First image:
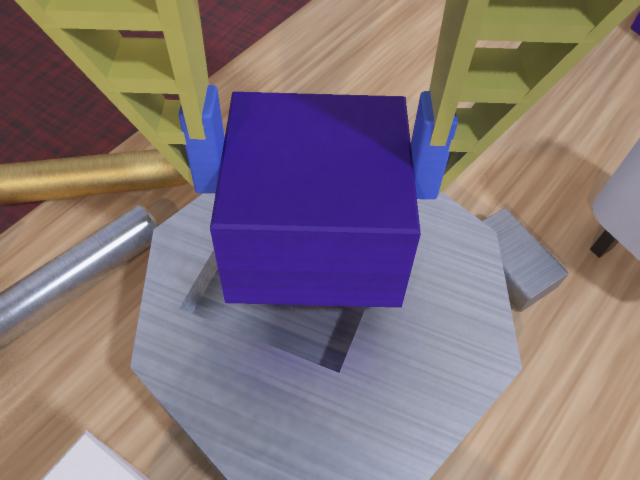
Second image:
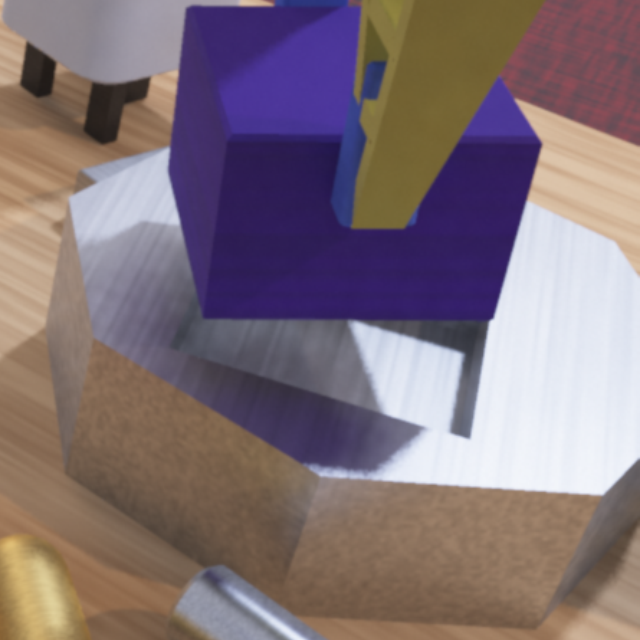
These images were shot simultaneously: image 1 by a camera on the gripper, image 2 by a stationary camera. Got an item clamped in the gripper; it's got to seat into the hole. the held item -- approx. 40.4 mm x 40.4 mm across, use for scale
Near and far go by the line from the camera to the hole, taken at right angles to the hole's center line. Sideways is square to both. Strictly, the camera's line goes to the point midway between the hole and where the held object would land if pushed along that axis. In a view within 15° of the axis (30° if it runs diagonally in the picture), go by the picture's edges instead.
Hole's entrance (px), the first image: (292, 268)
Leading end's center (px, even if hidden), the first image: (315, 237)
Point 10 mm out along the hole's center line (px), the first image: (291, 248)
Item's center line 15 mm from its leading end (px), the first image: (316, 197)
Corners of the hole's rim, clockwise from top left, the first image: (253, 181), (396, 231), (339, 373), (178, 308)
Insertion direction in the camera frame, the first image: [-0.02, 0.52, 0.85]
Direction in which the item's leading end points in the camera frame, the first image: [-0.02, 0.60, 0.80]
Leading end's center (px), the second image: (318, 244)
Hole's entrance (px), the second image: (340, 315)
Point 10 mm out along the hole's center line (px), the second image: (358, 259)
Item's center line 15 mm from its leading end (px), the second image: (335, 155)
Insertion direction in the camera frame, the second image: [-0.11, 0.79, 0.60]
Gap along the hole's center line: 0.0085 m
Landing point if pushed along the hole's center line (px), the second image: (304, 291)
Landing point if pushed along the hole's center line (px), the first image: (314, 254)

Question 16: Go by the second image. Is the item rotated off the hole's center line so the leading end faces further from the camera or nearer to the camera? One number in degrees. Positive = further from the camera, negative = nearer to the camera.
2

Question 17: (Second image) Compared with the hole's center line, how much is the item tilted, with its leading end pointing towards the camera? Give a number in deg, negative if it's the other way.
-2

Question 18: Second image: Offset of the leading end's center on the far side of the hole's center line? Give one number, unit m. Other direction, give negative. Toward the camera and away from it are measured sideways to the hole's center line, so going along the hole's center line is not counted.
0.0037

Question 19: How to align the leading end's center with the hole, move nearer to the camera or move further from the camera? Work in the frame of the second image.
Nearer

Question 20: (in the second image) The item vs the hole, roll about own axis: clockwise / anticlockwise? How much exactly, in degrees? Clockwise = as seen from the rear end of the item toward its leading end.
21 degrees anticlockwise

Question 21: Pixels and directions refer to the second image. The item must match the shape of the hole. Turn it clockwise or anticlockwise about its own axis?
Clockwise

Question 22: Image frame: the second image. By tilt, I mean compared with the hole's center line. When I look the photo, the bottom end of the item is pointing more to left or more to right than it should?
right
